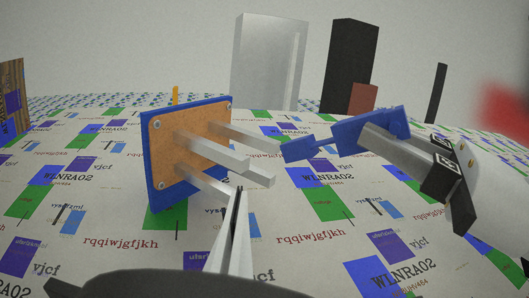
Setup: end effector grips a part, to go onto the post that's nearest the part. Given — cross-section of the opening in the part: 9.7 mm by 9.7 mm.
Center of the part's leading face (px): [286, 152]
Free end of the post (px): [277, 148]
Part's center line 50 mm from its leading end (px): [350, 135]
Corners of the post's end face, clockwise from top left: [275, 144], [281, 141], [279, 152], [273, 155]
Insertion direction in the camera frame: [-0.82, -0.31, 0.48]
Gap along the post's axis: 8 mm
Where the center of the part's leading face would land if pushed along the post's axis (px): [277, 148]
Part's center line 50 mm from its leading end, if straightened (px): [350, 175]

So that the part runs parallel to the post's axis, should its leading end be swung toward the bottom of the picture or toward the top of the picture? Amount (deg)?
Up, 29 degrees

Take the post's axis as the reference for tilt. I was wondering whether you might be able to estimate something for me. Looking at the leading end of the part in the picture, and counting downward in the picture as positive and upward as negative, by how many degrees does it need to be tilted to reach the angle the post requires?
-29°

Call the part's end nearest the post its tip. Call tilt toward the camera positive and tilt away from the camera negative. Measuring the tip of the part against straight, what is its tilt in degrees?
-12°

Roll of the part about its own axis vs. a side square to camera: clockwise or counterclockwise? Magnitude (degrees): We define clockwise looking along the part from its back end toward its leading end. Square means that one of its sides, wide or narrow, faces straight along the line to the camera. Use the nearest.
Counterclockwise, 10 degrees

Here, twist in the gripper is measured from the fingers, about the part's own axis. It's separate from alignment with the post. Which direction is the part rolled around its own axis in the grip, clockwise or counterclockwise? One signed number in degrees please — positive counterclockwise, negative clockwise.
1
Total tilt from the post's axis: 31 degrees
